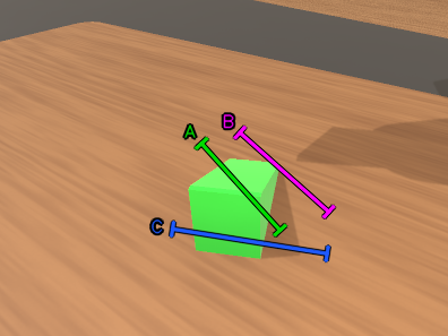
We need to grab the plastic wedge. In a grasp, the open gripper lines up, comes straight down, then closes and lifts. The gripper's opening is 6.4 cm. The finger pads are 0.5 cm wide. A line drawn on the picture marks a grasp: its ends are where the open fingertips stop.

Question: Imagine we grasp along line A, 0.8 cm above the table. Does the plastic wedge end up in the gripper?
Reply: No
